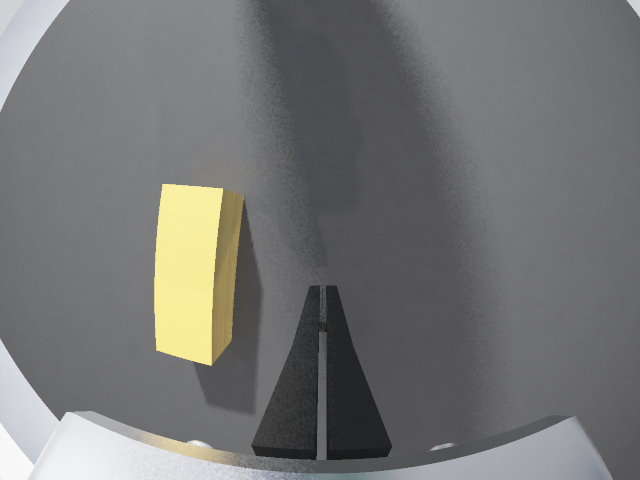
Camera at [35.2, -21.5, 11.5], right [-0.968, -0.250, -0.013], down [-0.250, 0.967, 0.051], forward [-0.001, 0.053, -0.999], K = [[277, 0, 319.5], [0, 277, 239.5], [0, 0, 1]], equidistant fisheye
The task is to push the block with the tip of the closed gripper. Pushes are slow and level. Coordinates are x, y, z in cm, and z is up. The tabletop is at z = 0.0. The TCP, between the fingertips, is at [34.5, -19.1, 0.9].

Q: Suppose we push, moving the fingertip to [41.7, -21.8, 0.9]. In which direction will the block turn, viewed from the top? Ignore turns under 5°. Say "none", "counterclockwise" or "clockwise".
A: counterclockwise

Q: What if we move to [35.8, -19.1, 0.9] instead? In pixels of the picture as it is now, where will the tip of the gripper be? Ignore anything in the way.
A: [291, 281]

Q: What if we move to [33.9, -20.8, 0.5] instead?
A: [349, 251]
